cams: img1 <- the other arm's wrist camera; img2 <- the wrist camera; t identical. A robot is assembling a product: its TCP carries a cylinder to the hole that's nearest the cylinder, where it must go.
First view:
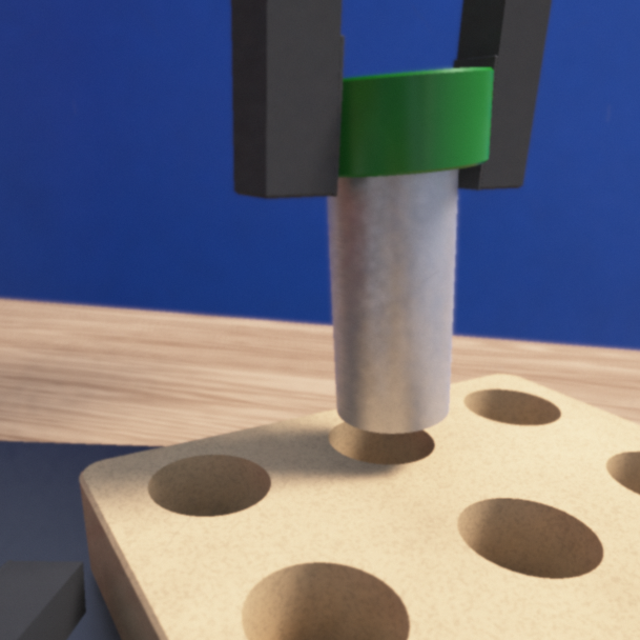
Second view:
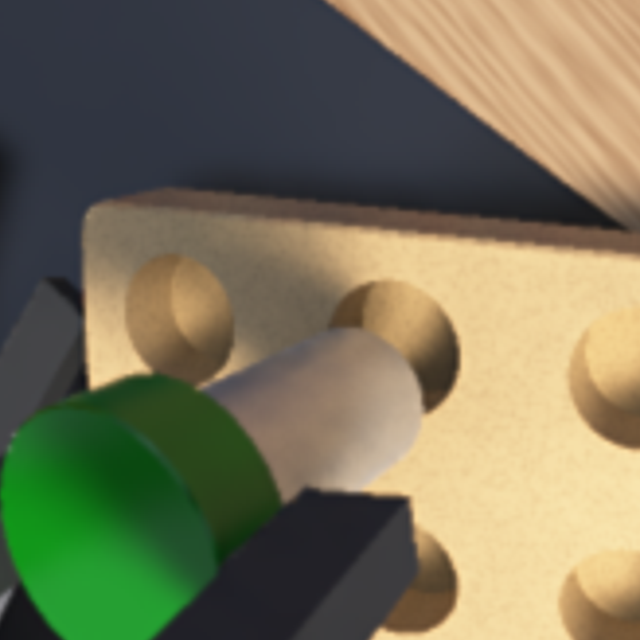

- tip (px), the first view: x=392, y=407
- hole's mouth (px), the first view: x=381, y=439
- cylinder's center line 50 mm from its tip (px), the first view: x=391, y=174
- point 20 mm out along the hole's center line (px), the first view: x=387, y=361
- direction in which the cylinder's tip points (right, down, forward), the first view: [0.07, 0.90, 0.43]
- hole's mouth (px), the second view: x=391, y=351
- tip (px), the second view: x=355, y=399
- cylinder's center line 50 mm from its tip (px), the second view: x=182, y=504
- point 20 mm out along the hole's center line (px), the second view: x=349, y=383
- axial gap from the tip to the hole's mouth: 11 mm
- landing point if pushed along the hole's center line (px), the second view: x=379, y=381
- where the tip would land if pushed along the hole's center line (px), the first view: x=388, y=451

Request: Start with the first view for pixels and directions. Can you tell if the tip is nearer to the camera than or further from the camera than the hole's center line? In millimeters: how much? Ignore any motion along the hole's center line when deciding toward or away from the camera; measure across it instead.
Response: nearer, 6 mm

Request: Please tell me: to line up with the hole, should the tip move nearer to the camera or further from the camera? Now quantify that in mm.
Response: further, 6 mm

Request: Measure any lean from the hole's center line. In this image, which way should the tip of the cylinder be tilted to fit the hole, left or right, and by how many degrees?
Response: Left, 5 degrees

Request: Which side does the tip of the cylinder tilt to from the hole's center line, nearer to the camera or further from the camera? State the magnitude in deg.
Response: further, 3°

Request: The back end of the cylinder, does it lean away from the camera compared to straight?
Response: No

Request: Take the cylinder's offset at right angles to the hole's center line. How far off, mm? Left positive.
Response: -2 mm

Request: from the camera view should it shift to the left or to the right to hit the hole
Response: to the left

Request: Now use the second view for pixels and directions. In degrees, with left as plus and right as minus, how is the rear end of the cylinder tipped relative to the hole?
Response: +6°

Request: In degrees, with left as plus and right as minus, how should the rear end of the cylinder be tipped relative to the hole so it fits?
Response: -6°

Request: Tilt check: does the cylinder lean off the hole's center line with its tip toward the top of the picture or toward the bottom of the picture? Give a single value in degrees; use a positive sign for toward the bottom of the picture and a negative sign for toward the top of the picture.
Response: 1

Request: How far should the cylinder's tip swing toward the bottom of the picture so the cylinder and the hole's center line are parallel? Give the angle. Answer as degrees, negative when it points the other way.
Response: -1
